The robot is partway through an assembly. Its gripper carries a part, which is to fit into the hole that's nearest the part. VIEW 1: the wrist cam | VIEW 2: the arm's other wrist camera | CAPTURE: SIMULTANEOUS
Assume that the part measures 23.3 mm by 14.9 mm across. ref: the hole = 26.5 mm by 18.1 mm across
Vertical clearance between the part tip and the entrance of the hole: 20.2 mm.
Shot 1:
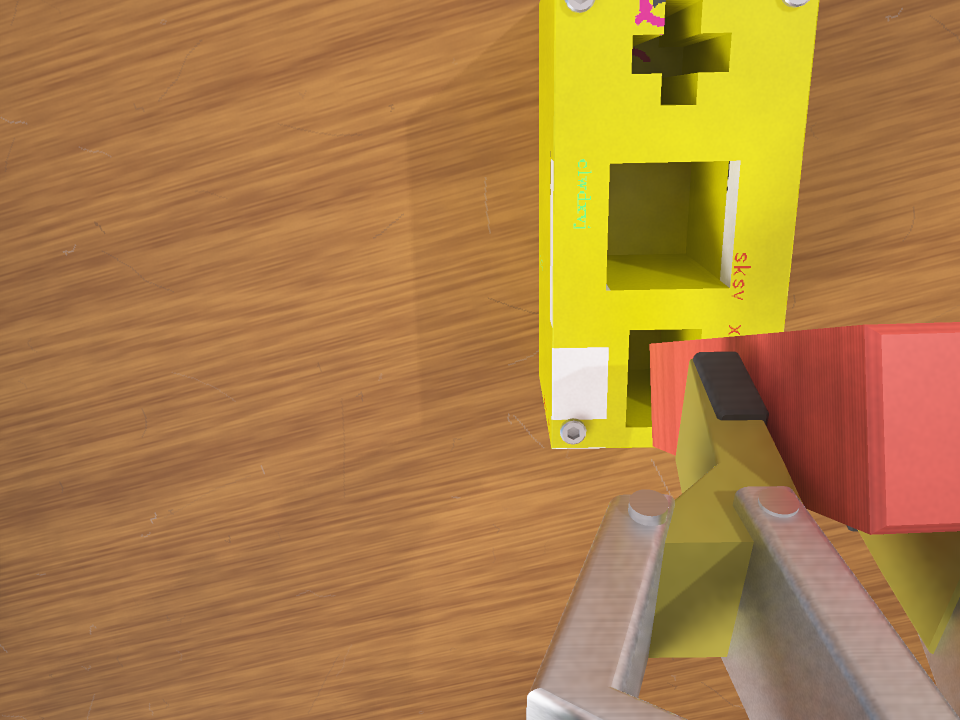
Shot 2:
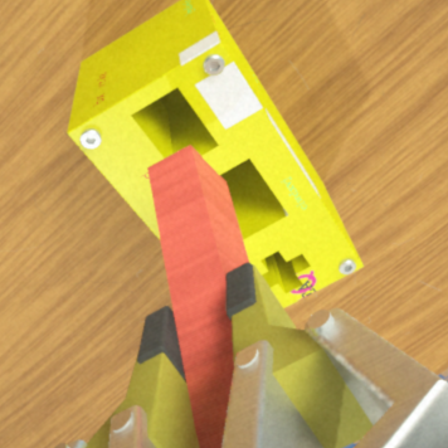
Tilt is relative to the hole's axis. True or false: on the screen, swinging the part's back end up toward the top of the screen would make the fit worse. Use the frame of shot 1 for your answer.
True

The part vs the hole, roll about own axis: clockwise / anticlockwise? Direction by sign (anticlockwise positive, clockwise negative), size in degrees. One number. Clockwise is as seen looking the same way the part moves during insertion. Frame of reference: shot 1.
0

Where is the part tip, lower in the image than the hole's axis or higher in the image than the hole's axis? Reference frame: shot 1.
higher

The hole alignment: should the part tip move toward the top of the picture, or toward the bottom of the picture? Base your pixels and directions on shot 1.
down

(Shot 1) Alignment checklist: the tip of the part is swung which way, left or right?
left

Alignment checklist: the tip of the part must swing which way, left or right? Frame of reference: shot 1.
right
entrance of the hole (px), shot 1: (662, 379)
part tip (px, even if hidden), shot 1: (681, 393)
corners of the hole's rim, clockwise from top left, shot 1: (629, 330), (702, 328), (695, 426), (625, 427)
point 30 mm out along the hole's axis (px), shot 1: (691, 426)
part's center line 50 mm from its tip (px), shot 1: (775, 406)
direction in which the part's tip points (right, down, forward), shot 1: [-0.05, 0.00, 1.00]
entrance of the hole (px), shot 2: (176, 130)
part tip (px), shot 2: (187, 172)
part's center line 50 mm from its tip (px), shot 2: (224, 327)
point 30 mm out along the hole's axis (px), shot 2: (182, 182)
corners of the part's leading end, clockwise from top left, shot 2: (152, 164), (188, 145), (220, 178), (186, 195)
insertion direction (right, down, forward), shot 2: [-0.13, -0.47, 0.88]
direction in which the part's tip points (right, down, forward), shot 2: [-0.22, -0.71, 0.67]
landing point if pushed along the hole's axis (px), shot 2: (182, 138)
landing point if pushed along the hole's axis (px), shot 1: (663, 365)
